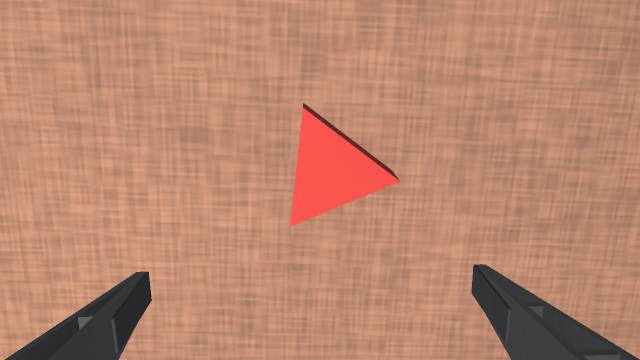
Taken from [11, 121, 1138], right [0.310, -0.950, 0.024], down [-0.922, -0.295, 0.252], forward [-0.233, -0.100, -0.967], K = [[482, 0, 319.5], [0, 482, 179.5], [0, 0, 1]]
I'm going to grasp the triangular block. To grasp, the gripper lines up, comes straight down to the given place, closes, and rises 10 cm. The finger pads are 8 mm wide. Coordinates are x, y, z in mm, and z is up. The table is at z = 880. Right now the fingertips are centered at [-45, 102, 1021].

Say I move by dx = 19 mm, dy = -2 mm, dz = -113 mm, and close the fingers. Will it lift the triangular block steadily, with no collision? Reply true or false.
false

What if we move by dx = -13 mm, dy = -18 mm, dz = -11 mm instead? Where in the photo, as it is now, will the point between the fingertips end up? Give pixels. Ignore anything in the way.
[356, 318]

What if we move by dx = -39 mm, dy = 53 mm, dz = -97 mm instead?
[178, 228]
